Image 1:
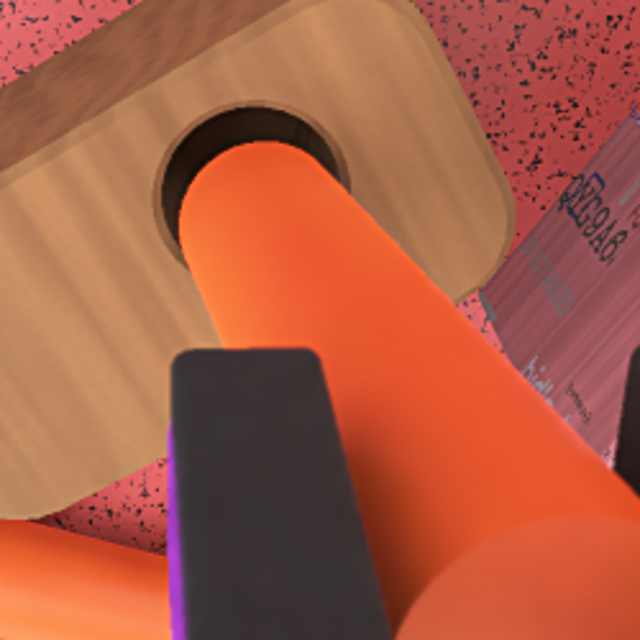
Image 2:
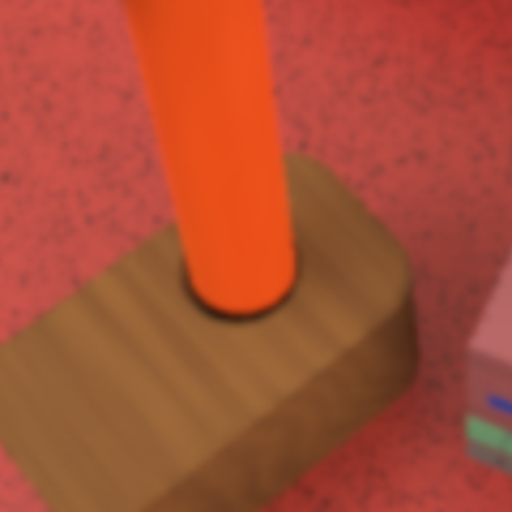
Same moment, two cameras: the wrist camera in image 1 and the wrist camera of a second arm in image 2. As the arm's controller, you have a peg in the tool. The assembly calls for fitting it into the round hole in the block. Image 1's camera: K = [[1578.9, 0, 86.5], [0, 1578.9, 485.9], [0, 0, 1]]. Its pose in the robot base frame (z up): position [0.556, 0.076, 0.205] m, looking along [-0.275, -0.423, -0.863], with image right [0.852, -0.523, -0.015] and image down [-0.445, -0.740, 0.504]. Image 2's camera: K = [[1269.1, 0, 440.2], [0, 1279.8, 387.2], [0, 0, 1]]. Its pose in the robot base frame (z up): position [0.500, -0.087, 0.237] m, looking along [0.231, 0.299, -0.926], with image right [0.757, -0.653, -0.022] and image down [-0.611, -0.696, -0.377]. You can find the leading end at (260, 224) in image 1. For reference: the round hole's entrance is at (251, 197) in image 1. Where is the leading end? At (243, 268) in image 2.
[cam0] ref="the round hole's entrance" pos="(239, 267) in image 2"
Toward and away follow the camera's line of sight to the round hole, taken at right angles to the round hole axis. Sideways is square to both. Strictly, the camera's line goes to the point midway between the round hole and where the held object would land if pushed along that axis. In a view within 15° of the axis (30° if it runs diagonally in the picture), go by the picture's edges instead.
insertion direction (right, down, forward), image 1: [0.01, -0.50, 0.86]
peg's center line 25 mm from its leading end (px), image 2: (225, 174)
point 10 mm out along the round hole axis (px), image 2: (229, 240)
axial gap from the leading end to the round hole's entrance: 3 mm
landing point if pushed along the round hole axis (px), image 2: (246, 276)
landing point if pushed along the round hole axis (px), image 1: (258, 214)
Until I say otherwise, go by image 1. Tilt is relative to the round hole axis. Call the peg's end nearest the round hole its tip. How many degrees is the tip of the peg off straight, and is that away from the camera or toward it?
6°, away from the camera
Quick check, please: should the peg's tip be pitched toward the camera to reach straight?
Yes
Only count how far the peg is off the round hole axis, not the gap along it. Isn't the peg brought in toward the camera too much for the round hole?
No
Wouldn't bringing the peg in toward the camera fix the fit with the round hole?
Yes
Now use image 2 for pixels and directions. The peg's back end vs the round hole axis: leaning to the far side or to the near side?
far side
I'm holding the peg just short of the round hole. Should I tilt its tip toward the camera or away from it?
Away from the camera.
